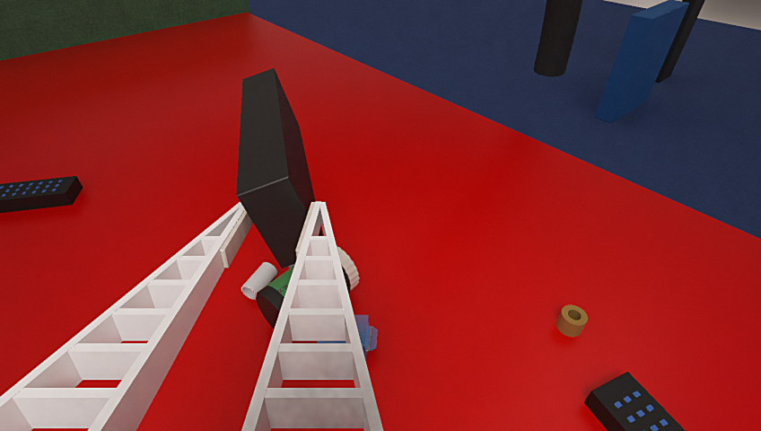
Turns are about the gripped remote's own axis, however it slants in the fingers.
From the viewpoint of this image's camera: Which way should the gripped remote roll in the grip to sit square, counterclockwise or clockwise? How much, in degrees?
15.1° clockwise

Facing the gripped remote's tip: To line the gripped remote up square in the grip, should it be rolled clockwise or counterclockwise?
counterclockwise

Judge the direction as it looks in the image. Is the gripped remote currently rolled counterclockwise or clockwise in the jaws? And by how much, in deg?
15.1° counterclockwise
